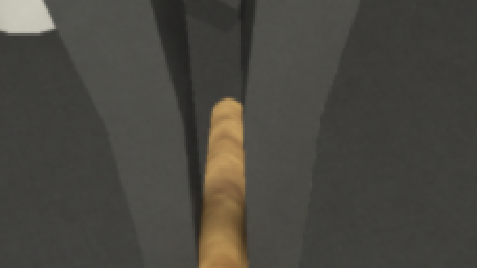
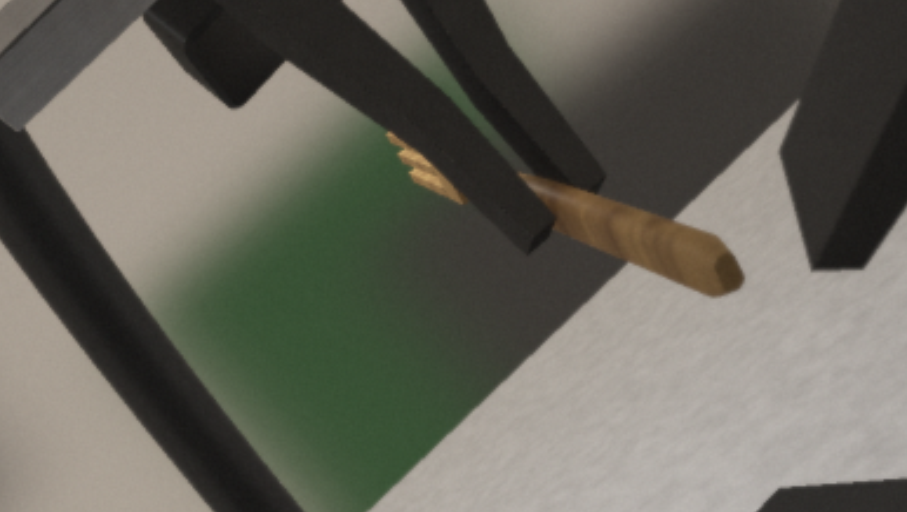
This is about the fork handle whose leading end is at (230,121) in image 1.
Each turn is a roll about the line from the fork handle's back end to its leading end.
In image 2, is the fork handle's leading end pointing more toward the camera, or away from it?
toward
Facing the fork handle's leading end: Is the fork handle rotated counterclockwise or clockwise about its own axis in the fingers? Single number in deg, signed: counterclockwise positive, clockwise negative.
-6.6
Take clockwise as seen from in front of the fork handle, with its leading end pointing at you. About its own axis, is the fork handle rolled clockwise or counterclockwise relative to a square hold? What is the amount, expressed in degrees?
clockwise, 6.6°
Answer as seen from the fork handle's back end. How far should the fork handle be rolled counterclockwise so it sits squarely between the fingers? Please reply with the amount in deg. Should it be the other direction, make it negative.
-6.6
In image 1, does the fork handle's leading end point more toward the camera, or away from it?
away
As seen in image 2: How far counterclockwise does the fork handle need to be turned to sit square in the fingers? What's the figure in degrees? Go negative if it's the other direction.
6.6
